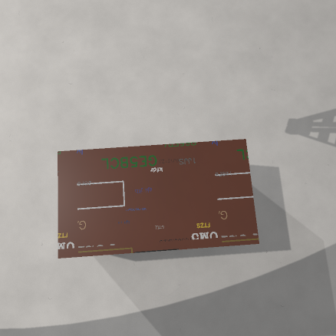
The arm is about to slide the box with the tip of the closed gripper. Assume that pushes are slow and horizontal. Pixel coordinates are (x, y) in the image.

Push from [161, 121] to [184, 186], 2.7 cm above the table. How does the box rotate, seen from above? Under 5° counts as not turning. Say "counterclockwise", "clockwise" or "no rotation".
clockwise
